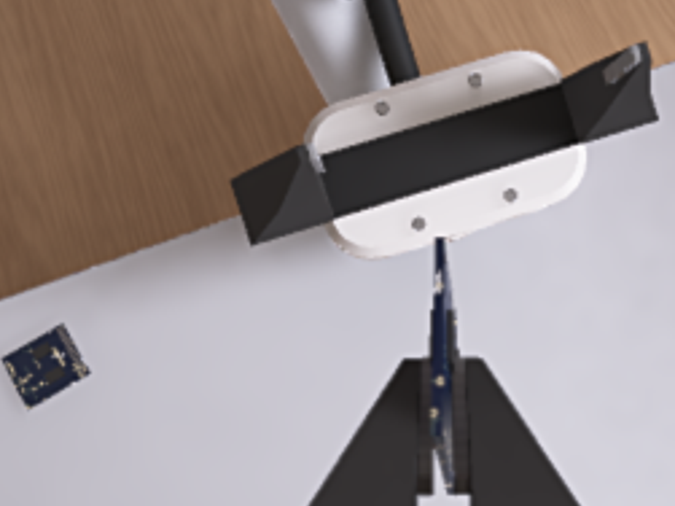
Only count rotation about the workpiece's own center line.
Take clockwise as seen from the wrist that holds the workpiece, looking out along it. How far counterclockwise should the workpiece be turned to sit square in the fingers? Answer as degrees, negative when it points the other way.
-4
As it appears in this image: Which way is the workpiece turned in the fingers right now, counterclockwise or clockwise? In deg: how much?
4° counterclockwise
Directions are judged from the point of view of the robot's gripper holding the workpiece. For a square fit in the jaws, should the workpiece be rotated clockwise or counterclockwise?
clockwise
